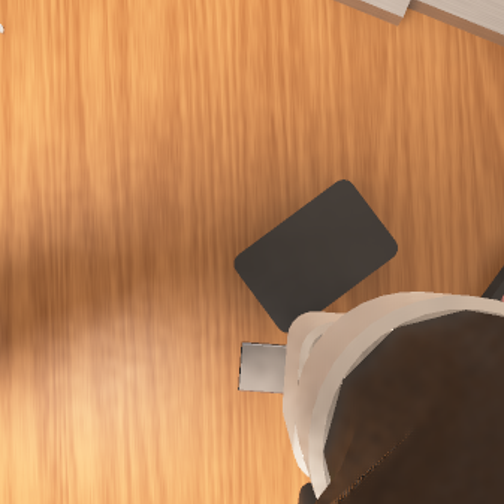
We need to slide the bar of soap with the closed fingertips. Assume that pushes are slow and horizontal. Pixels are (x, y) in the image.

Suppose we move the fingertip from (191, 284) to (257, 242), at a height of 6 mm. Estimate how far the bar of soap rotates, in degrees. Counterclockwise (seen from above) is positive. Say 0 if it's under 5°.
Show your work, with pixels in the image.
In the image, it goes mostly right.
The center of mass is at (313, 256).
The push's line passes above the center of mass.
Pushing right, above the center of mass, turns it clockwise.
Answer: -15
